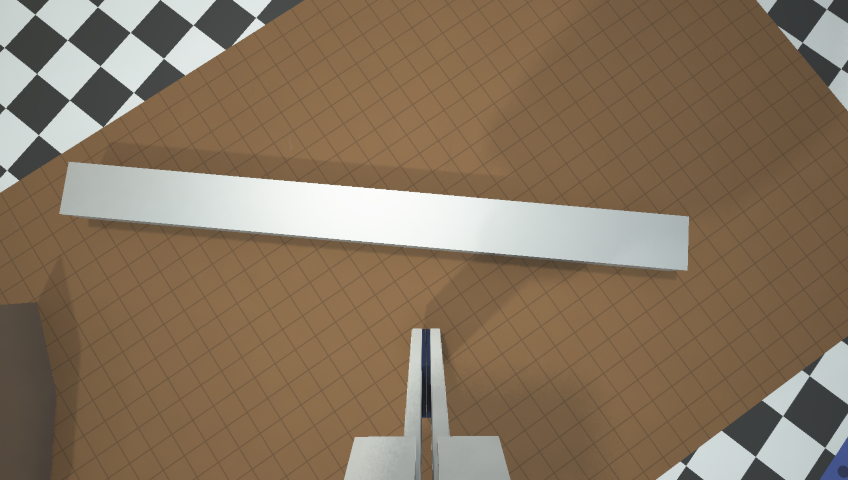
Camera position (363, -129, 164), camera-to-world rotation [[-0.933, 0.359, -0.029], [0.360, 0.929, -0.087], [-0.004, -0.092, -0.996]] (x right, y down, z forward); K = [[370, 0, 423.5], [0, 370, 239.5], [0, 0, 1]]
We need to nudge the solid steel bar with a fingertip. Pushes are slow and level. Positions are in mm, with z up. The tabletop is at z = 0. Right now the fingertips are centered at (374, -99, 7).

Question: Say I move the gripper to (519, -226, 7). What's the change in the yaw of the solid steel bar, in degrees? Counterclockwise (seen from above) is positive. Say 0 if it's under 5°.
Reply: 0
